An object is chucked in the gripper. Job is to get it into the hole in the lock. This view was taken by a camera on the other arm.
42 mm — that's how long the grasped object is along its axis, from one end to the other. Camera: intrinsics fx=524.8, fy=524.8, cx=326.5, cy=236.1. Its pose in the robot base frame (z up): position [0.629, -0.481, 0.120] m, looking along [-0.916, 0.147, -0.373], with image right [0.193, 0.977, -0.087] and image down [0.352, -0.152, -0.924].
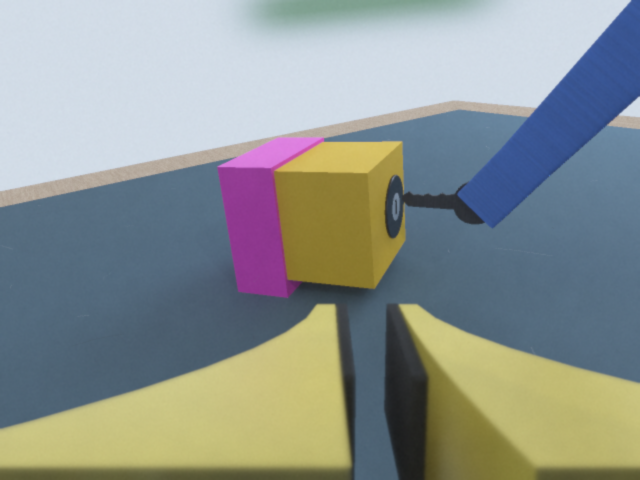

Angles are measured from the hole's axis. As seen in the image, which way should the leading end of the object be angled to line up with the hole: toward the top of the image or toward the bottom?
bottom
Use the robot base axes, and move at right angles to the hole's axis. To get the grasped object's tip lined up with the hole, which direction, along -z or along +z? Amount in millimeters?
7.8 mm -z
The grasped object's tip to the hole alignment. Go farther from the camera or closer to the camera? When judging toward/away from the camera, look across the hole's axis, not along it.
Farther
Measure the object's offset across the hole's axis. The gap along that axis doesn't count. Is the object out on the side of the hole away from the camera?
No
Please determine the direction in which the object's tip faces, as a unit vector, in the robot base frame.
[-0.44, -0.89, 0.07]
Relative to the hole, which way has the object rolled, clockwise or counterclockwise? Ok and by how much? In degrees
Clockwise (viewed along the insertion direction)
Can't tell exactly from this view: somewhere between 34 degrees clockwise and 5 degrees clockwise. A closer look or another angle would help.
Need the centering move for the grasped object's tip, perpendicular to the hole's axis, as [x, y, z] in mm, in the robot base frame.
[-7.4, 4.8, -7.8]
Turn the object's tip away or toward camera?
away
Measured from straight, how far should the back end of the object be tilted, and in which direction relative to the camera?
7°, toward the camera
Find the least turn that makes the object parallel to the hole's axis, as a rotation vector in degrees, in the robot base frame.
[3, -2, -6]
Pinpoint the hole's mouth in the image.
(396, 206)
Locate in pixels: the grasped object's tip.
(402, 197)
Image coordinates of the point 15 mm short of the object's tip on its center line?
(435, 199)
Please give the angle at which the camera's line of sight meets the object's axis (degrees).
83
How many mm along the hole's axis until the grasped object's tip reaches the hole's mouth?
5.6 mm
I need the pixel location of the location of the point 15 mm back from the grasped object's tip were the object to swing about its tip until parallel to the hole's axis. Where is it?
(434, 198)
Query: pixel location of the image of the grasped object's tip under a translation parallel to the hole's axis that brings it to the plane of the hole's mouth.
(390, 197)
